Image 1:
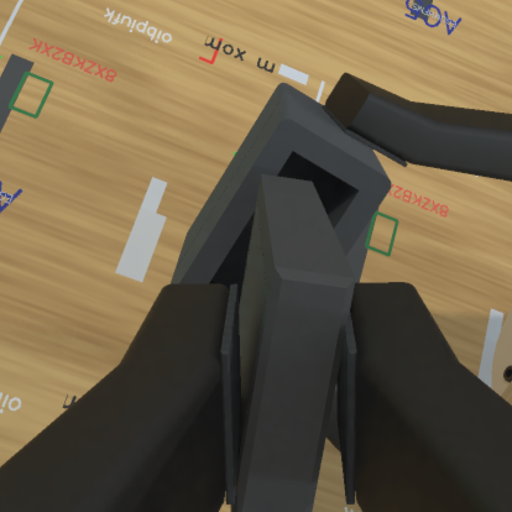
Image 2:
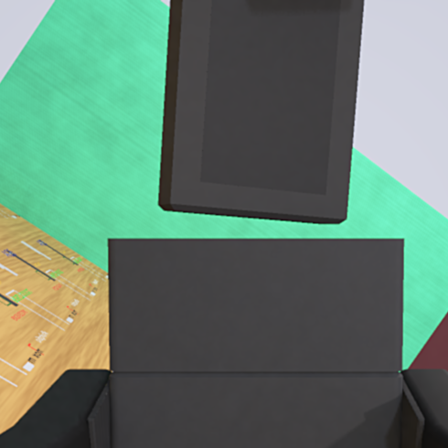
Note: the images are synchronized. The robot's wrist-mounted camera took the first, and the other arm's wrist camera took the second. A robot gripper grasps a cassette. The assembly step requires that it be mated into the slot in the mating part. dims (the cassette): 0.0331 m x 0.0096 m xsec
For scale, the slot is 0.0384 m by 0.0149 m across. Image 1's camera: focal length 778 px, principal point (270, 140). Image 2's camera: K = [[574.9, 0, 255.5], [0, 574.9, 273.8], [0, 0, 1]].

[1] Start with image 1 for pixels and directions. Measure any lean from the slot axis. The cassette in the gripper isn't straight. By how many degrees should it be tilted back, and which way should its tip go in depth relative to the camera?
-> 3°, tip toward the camera

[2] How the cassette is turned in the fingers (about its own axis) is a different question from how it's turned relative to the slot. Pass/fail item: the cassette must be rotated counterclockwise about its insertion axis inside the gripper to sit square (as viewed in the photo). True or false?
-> True

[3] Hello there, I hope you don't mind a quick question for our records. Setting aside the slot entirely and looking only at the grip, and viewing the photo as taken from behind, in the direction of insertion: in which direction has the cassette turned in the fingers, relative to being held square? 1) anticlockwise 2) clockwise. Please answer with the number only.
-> 2

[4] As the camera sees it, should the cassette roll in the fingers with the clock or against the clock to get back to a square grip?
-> against the clock

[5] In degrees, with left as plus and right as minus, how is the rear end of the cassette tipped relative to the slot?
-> -2°

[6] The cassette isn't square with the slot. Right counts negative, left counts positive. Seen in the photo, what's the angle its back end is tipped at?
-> -2°

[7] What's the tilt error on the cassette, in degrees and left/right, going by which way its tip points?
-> 2° left

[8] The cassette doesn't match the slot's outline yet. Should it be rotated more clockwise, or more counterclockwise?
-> It should be rotated more clockwise.

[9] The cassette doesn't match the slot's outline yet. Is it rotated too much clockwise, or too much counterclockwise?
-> It's rotated too much counterclockwise.
